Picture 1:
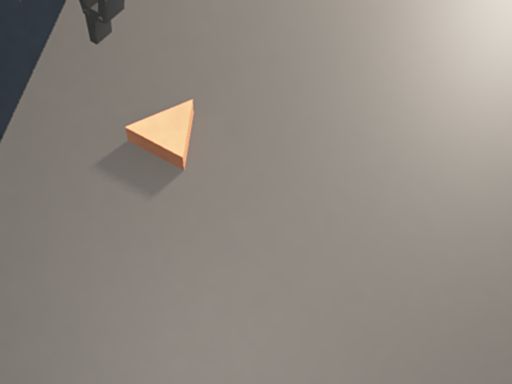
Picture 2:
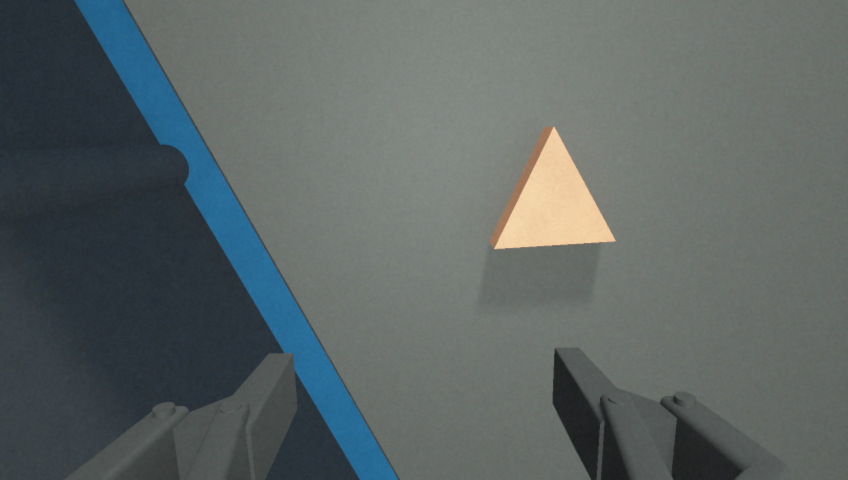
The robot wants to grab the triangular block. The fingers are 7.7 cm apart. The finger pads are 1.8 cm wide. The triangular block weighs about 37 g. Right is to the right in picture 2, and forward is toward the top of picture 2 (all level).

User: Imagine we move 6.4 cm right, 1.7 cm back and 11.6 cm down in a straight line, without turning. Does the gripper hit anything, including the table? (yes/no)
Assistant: no
